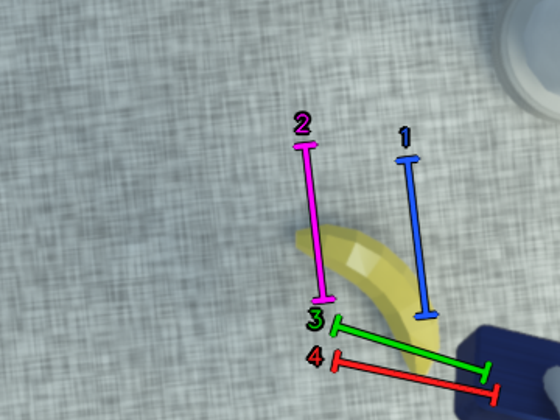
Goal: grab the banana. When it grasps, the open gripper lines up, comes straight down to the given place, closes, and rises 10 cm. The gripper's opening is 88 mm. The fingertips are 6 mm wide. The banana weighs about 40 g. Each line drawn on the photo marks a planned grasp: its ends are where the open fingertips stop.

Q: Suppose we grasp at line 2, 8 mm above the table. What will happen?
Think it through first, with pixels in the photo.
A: Open fingertips: (305, 145) and (323, 300)
Way in: clear.
The fingers overlap it by 11 mm from their tips.
They meet a corner or a slope.
That's too steep for friction to hold.
Answer: It slips out of the fingers as they lift.
